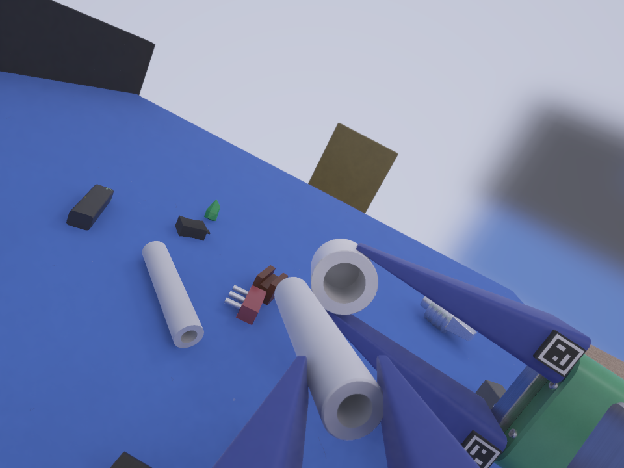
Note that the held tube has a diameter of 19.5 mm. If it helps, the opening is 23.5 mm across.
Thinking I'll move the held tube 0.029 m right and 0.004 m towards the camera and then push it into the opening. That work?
No. Swing the held tube's rear end 13° left, pivoting on its tip. Then make that move, and push it straight in.
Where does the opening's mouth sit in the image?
(344,283)
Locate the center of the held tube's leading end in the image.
(292,293)
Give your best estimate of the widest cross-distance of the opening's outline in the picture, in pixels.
42 px
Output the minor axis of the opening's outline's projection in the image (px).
40 px
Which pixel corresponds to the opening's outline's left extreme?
(323,284)
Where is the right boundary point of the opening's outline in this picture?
(365,282)
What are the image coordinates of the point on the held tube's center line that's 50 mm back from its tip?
(312,331)
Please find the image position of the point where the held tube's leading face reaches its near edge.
(290,277)
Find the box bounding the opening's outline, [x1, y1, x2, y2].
[323, 262, 365, 303]
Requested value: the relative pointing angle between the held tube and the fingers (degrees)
17°
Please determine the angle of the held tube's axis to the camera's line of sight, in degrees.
21°
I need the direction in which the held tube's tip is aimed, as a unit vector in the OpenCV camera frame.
[-0.22, -0.17, 0.96]
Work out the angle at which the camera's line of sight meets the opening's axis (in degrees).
19°
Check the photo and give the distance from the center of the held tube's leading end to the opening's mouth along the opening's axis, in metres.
0.002 m
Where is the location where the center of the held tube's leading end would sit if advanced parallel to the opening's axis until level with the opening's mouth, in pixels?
(292,292)
